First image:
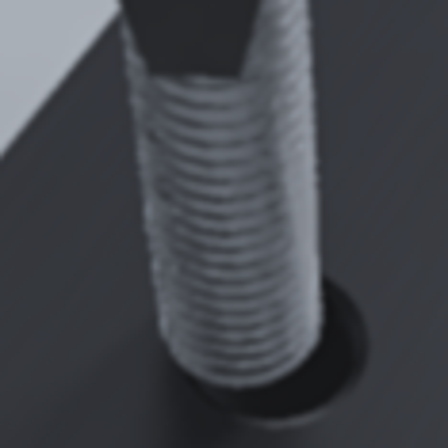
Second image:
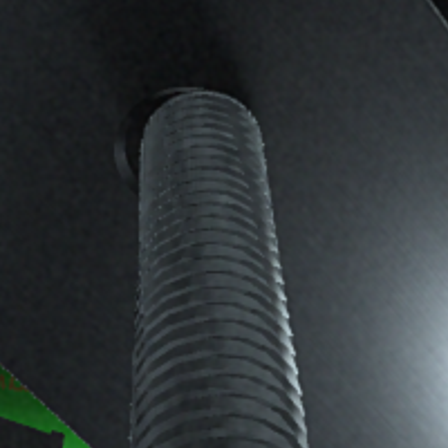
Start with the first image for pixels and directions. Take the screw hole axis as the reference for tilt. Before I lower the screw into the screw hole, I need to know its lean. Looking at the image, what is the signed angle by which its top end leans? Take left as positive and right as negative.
3°
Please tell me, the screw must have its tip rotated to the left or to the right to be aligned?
To the left.
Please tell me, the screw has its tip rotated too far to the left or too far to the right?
Too far to the right.
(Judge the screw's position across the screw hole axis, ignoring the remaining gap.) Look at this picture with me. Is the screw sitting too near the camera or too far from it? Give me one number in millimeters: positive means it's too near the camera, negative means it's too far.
-0.8 mm
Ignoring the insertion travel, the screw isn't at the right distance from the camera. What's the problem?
It's too far from the camera.
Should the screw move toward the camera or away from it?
toward
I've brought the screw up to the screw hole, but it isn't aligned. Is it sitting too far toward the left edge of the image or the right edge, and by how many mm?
The left edge, 3.4 mm
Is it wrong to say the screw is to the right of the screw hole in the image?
Yes
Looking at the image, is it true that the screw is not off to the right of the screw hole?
Yes
